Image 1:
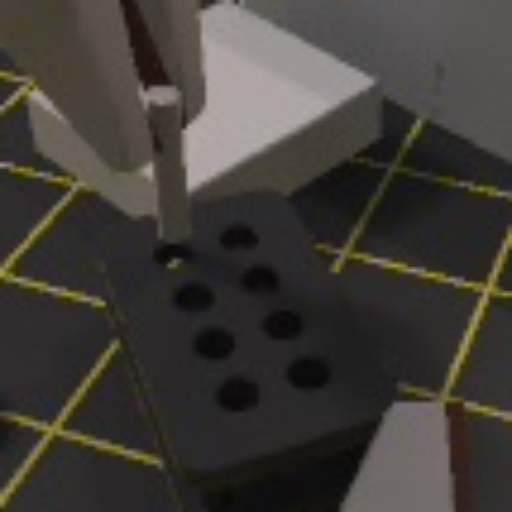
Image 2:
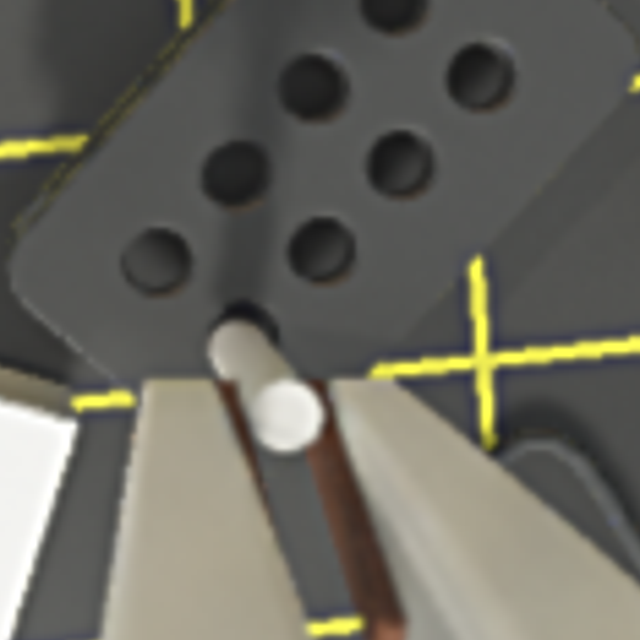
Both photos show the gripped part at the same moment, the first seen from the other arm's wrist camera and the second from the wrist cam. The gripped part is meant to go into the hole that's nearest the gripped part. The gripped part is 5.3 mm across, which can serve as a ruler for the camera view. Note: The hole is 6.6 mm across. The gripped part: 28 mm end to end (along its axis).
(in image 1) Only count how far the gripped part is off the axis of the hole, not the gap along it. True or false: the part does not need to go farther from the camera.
True
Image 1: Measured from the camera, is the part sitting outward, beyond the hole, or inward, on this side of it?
Outward
